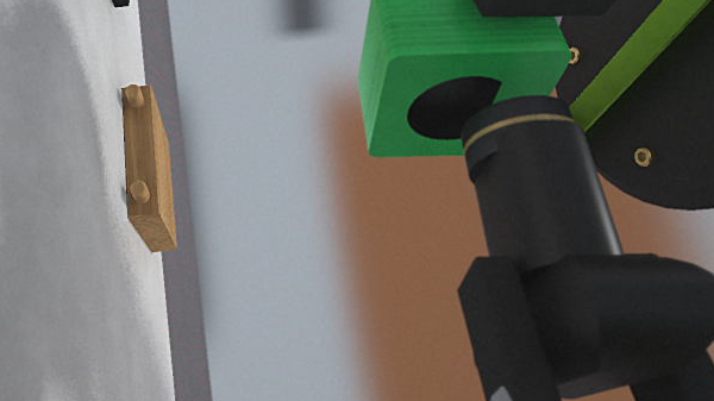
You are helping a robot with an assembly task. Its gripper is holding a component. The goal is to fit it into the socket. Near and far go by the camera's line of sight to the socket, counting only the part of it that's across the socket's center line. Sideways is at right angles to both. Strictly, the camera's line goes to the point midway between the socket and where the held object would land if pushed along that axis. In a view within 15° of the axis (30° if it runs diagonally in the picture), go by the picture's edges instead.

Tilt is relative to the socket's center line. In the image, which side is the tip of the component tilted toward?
Right

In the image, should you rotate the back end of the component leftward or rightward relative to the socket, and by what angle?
Rightward, 3°

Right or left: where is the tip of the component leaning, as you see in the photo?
right

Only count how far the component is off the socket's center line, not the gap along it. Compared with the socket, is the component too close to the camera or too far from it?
Too close

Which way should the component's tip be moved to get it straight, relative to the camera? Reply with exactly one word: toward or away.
away

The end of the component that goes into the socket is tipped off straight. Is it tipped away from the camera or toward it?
toward

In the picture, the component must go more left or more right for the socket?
More left
